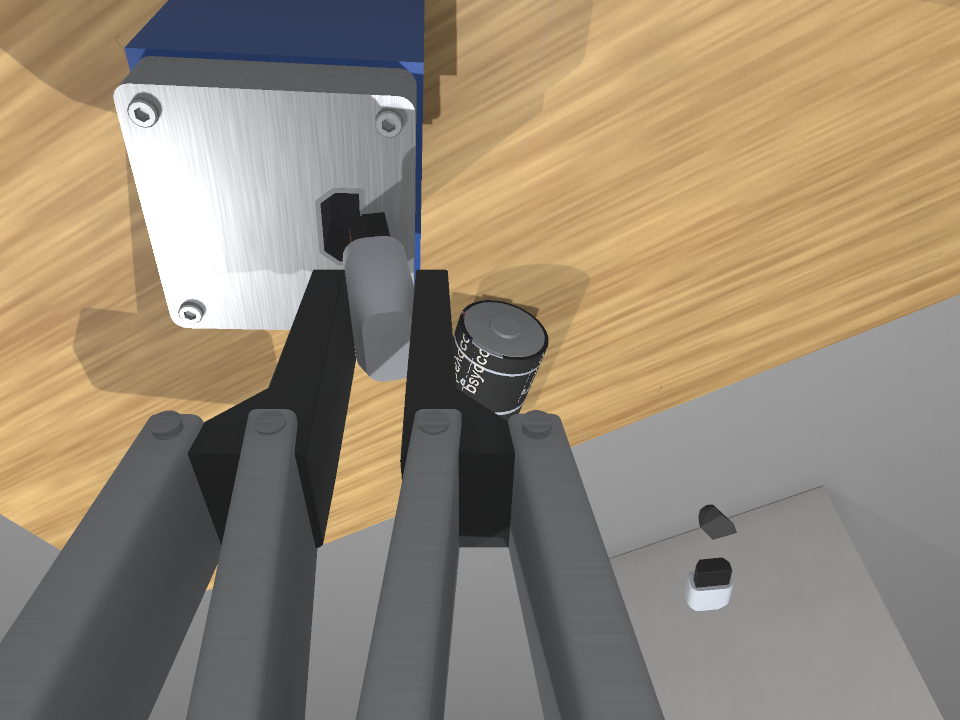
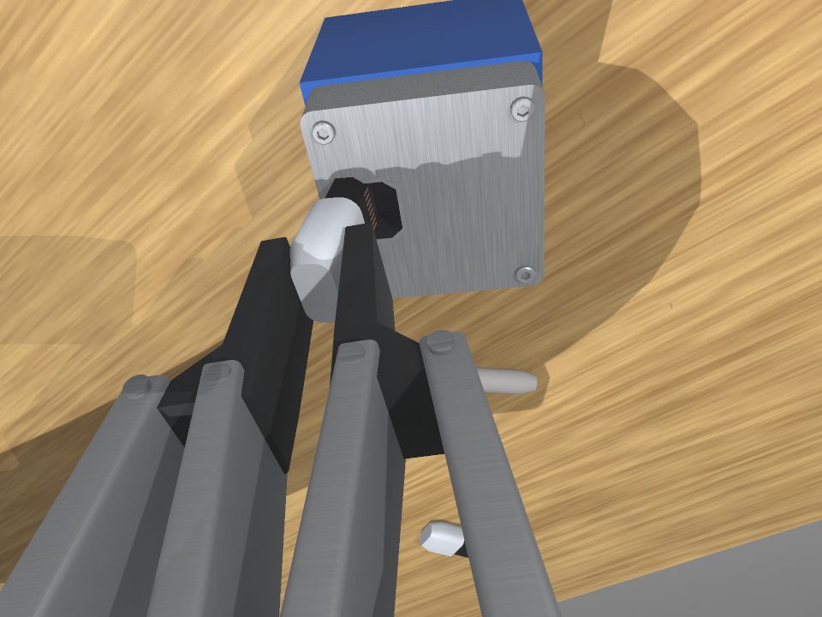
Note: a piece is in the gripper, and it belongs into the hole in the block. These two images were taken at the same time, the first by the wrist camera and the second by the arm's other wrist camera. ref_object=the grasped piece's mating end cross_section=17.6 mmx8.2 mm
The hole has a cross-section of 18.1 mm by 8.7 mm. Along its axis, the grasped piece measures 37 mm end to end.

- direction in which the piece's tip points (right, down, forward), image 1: [-0.22, -0.65, 0.73]
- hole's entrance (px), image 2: (383, 211)
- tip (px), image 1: (369, 246)
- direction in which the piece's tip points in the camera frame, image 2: [0.18, -0.67, 0.72]
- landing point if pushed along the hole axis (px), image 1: (369, 242)

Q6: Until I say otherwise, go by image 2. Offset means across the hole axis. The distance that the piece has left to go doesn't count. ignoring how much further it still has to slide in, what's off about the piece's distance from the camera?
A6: it's too close

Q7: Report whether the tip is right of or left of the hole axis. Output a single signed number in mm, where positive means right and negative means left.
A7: -7
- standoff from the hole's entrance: 2 mm
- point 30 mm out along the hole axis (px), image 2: (377, 279)

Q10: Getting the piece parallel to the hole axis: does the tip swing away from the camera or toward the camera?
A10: away
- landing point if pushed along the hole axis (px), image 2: (358, 202)

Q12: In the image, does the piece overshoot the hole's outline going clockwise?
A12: No.

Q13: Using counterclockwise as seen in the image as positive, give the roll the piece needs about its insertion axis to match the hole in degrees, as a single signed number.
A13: -3
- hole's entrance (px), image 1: (341, 228)
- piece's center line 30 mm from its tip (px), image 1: (385, 326)
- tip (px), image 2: (358, 205)

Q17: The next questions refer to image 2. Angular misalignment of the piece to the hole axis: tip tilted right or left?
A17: right

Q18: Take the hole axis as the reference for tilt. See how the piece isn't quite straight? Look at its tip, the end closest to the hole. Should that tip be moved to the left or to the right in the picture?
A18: Left
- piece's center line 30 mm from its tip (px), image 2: (326, 275)

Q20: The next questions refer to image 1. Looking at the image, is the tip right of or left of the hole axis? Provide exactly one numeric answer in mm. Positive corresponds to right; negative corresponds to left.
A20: 7

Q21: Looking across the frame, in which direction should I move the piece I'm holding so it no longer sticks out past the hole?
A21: To the left.

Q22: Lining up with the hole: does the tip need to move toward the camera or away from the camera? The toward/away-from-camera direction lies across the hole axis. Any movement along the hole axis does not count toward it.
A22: toward

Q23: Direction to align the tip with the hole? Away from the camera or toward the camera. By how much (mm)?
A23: toward, 3 mm
